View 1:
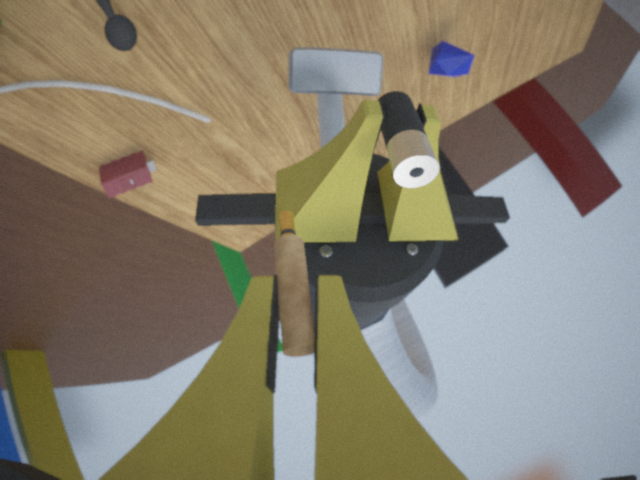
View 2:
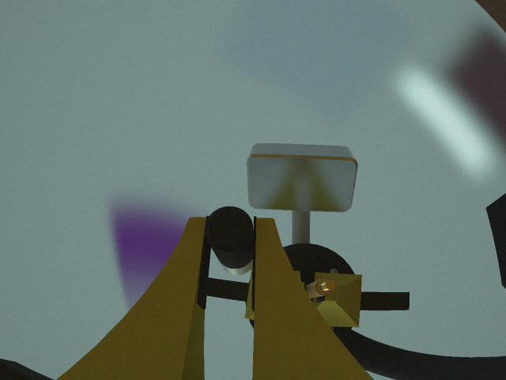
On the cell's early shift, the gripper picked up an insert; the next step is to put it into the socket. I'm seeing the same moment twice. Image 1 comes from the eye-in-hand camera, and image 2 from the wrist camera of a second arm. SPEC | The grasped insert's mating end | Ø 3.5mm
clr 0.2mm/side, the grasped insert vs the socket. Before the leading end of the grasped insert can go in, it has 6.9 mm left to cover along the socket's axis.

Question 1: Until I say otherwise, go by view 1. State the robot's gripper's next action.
Swing the insert's rear end 4 degrees to the left and 3 degrees further from the camera, pivoting on its tip. Shift the insert 32.8 mm to the right. Then push it straight in.
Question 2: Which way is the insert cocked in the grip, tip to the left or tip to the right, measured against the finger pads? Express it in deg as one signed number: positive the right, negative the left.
-8
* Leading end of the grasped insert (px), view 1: (286, 215)
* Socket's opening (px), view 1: (416, 172)
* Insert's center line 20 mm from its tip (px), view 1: (293, 289)
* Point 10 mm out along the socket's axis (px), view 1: (426, 204)
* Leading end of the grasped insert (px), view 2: (330, 284)
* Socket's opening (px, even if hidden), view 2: (237, 258)
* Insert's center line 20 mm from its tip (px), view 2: (315, 289)
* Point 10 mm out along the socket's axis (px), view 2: (239, 265)
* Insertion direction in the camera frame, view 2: [-0.03, -0.49, -0.87]
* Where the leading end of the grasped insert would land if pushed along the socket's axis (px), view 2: (335, 281)
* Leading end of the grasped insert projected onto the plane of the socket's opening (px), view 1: (286, 193)
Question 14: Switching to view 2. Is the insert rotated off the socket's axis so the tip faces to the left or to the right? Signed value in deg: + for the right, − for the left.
3
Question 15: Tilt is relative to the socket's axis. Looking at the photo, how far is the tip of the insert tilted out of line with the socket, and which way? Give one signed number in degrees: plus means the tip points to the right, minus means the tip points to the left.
3°
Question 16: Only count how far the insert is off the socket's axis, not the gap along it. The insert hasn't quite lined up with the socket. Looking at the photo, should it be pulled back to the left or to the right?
It should be pulled back to the left.
